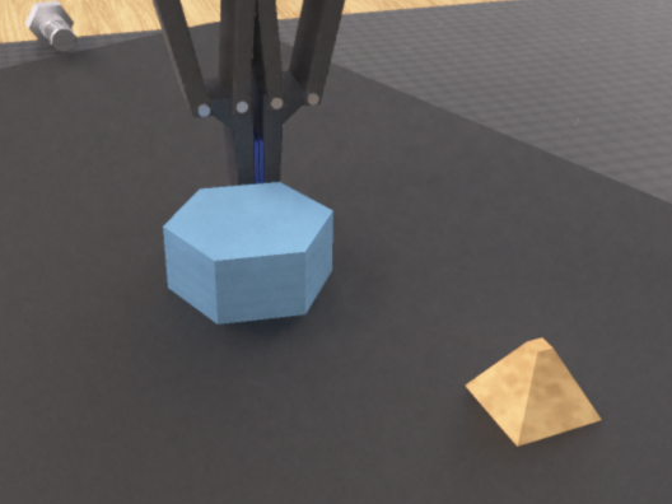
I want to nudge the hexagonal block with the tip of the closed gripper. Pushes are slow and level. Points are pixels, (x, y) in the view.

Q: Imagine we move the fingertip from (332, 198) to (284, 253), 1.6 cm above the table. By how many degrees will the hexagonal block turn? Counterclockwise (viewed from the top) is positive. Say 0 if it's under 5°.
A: -32
